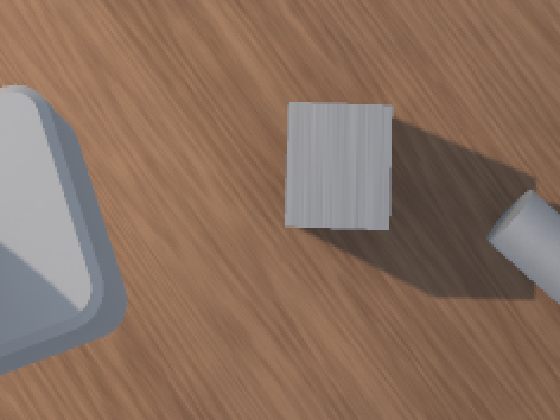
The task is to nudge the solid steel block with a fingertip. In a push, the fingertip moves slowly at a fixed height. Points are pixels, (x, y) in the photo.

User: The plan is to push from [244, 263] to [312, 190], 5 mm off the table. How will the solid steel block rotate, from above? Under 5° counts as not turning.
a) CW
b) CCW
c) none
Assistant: c
